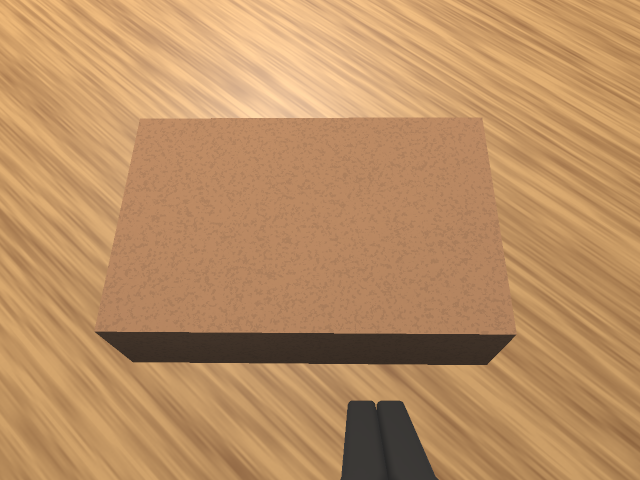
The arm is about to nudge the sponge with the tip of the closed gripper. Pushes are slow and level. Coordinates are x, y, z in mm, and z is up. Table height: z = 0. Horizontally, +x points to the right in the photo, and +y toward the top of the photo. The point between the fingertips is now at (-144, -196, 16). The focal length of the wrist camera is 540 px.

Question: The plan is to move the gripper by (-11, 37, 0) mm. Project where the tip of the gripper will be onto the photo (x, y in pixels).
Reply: (329, 291)

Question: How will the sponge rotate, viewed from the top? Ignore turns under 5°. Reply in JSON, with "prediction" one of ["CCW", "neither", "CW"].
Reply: {"prediction": "neither"}

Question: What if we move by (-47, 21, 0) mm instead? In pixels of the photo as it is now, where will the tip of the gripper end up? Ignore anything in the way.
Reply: (187, 352)
